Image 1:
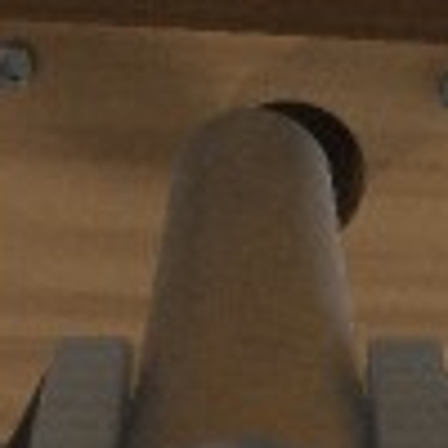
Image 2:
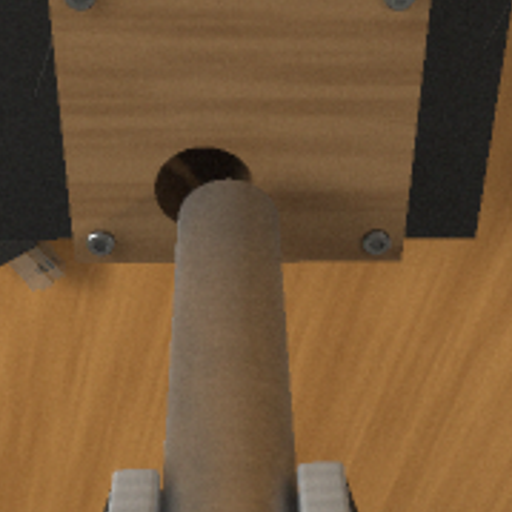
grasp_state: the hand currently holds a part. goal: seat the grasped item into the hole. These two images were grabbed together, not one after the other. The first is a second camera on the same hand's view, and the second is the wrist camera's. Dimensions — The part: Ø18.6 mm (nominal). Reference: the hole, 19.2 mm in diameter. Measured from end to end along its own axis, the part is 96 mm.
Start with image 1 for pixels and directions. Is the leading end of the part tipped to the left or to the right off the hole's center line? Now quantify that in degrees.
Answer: 0 deg
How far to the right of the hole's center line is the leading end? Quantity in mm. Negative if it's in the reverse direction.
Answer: -4
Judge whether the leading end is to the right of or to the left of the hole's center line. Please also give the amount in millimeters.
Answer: 4 mm left
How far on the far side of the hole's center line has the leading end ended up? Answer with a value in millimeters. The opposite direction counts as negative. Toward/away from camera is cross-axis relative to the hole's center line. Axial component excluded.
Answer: -2
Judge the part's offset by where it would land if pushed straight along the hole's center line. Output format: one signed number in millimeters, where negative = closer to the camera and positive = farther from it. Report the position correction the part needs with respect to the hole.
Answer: 2
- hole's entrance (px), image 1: [287, 177]
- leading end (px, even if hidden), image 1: [251, 181]
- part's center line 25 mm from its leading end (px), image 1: [250, 246]
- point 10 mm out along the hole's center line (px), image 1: [289, 200]
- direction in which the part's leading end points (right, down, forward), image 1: [-0.03, -0.27, 0.96]
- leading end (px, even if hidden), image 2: [228, 215]
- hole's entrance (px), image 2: [204, 189]
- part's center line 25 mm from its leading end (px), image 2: [228, 300]
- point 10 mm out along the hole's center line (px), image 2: [204, 220]
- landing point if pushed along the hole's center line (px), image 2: [228, 194]
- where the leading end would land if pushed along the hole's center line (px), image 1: [251, 165]
